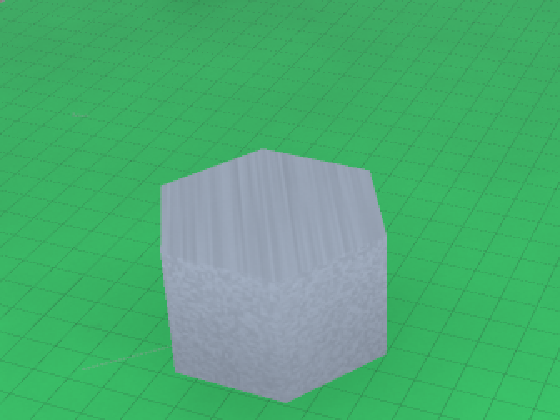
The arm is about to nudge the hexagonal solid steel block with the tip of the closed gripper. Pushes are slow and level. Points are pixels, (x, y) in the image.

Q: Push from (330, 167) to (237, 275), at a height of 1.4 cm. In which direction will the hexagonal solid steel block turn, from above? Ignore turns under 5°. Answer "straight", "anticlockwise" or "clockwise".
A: anticlockwise
